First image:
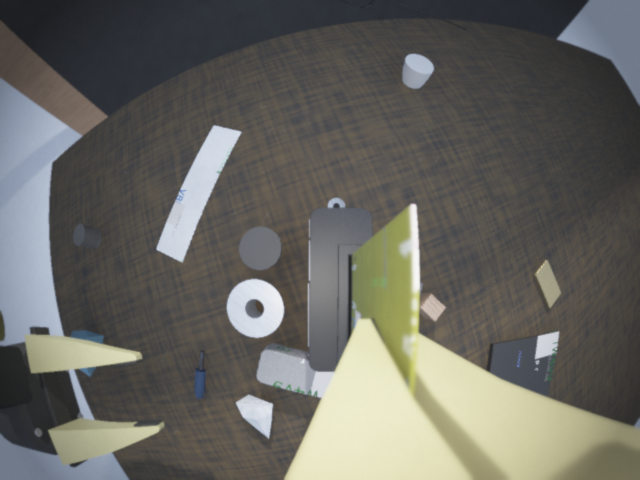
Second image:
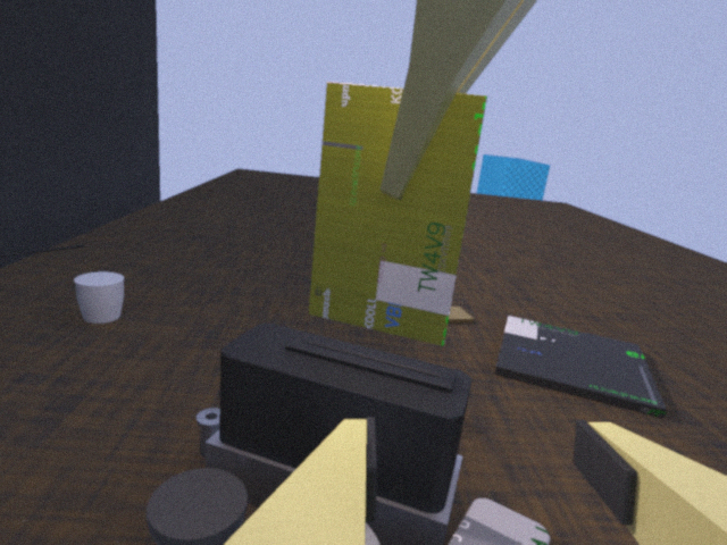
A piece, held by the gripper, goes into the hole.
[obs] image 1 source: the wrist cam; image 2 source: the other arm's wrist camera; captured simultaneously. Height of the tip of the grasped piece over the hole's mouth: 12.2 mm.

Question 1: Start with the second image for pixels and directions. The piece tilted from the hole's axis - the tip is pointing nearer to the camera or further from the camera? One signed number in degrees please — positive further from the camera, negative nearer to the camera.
0
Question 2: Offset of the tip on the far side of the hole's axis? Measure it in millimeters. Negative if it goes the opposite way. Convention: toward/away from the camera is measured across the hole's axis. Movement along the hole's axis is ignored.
0.0
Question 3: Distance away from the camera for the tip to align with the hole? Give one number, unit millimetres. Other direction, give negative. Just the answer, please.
0.0
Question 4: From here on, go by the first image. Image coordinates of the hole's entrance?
[350, 305]
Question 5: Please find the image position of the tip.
[353, 308]
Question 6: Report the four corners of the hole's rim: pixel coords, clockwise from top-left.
[349, 256], [351, 256], [350, 352], [348, 352]
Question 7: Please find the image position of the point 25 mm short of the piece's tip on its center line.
[360, 314]
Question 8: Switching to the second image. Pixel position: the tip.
[373, 329]
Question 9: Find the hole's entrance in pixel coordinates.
[369, 357]
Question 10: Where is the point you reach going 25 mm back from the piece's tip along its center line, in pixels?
[381, 266]
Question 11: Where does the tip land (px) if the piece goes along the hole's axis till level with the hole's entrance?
[370, 358]
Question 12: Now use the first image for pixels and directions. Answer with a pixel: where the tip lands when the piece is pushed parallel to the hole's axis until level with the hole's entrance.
[350, 305]
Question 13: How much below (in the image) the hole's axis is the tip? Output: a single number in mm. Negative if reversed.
0.1
